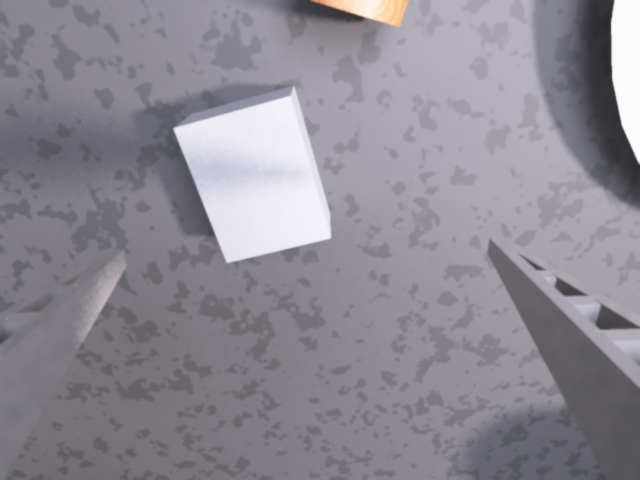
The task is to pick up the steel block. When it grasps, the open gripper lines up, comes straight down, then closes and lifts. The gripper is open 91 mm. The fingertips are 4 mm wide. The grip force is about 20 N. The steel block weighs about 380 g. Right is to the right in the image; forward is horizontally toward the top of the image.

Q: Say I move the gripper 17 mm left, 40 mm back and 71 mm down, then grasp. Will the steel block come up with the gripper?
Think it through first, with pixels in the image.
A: Open fingertips: (163, 261) and (379, 255)
Their height above the table: 4 mm
Way in: clear.
Between the pads: nothing. They close 7 mm to the side of it.
Answer: No.
